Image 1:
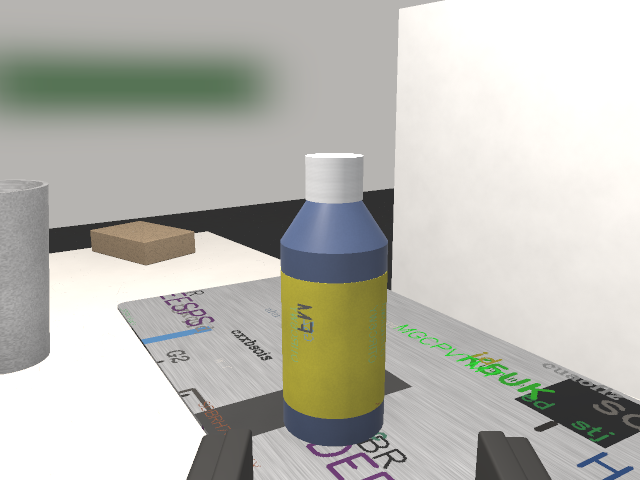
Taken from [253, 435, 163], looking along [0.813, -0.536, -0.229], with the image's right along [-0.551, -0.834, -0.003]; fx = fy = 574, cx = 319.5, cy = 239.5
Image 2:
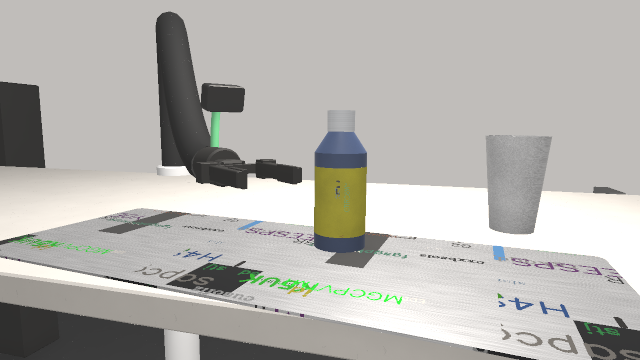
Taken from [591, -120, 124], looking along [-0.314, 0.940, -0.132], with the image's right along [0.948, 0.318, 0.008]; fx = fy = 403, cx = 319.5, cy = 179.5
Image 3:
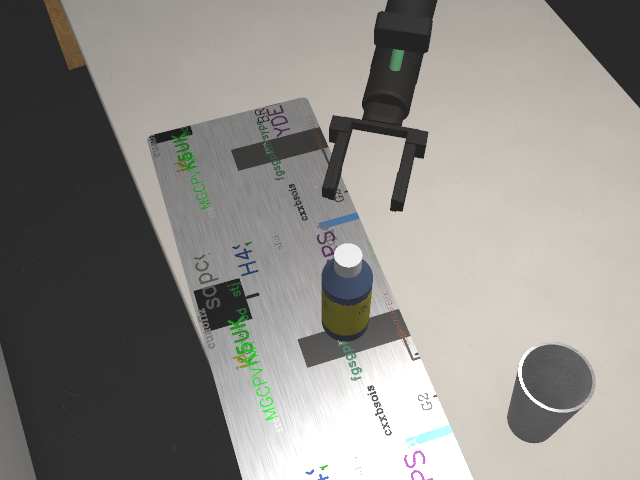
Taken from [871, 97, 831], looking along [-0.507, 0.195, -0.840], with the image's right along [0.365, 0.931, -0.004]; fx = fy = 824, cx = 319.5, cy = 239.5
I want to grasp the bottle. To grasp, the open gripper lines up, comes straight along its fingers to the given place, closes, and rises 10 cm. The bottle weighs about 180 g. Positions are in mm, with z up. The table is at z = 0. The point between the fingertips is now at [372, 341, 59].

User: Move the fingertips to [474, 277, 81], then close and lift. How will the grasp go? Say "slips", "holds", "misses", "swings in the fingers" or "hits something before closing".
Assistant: holds

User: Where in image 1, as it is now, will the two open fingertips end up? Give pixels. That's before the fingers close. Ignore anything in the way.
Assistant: [275, 274] and [409, 275]
